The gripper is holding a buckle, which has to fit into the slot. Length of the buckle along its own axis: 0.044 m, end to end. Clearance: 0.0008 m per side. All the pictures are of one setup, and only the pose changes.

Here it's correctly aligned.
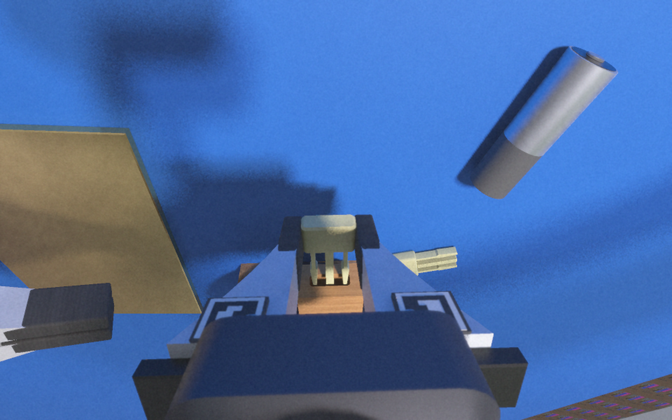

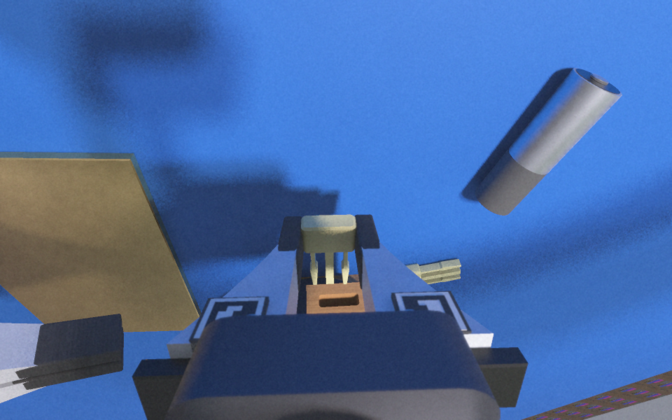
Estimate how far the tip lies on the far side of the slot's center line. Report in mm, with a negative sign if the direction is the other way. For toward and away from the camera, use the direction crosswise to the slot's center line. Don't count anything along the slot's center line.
7
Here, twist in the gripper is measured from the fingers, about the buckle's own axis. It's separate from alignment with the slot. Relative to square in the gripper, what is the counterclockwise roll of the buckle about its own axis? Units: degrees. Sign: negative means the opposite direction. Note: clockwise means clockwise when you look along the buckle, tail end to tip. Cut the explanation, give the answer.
0
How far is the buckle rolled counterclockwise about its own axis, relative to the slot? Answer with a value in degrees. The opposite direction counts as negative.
-2
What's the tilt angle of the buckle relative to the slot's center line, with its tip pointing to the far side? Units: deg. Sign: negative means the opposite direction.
0
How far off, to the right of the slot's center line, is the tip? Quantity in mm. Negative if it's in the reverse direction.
-4
